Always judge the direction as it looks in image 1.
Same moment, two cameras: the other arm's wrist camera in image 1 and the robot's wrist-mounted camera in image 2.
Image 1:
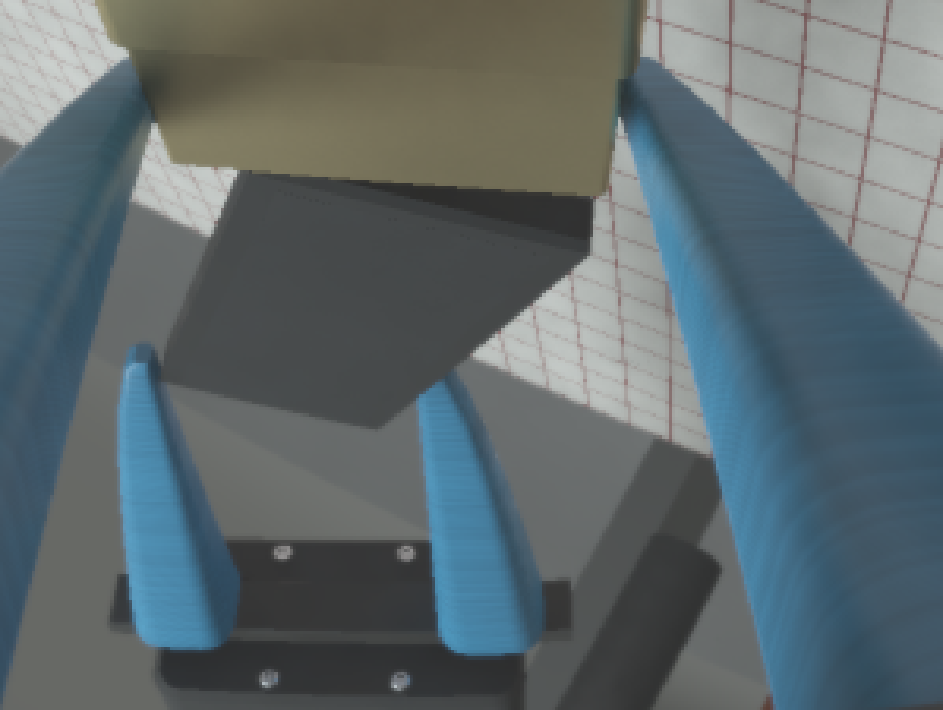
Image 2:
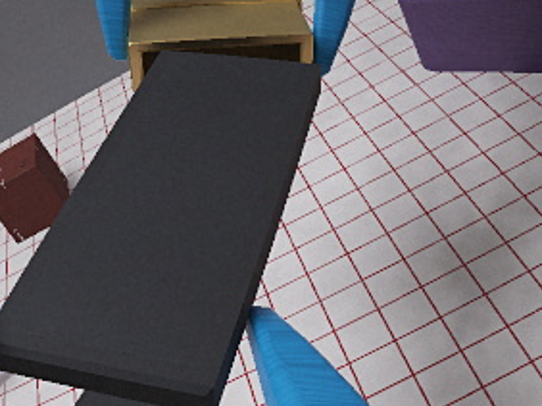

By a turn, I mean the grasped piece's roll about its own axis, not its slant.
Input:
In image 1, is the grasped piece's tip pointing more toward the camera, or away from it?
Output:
toward
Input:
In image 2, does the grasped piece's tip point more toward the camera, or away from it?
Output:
away
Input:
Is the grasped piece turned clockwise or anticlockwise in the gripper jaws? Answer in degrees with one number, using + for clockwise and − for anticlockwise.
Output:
8
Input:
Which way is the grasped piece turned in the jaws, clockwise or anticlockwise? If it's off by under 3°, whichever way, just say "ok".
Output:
clockwise
